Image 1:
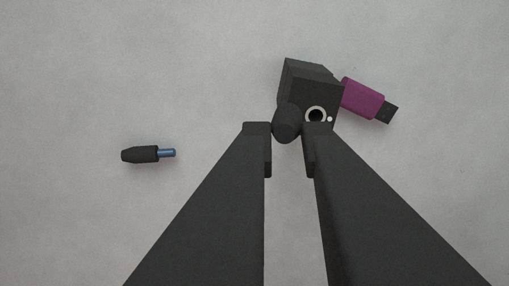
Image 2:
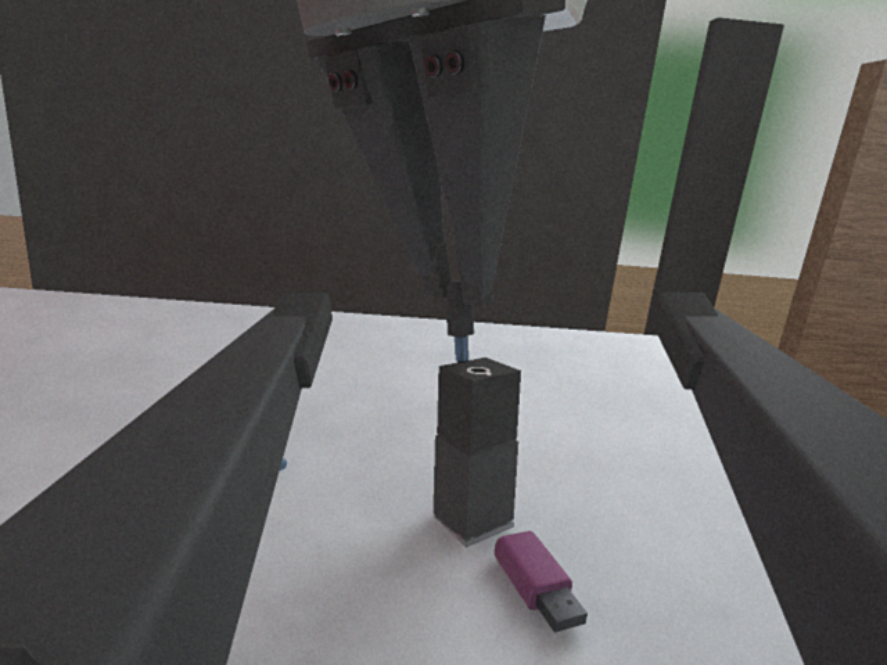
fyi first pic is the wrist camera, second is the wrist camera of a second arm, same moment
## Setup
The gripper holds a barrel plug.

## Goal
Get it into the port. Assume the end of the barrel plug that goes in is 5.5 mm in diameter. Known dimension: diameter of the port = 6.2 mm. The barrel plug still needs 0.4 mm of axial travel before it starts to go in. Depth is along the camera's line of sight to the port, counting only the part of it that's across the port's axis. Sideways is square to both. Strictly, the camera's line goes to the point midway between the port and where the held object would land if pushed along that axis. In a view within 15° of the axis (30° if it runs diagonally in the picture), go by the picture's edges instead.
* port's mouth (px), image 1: (315, 116)
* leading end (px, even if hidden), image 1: (289, 108)
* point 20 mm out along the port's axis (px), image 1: (323, 131)
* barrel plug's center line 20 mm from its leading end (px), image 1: (286, 123)
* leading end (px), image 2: (462, 361)
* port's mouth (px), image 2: (478, 370)
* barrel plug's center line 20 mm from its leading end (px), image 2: (459, 311)
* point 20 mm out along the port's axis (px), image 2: (480, 318)
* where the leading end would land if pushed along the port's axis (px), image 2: (462, 362)
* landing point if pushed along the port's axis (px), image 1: (289, 108)

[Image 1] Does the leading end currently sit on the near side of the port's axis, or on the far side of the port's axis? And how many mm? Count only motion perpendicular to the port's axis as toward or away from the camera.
6.8 mm to the near side

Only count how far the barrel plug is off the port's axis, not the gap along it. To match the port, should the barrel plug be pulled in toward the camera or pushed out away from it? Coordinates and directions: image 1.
Pushed out
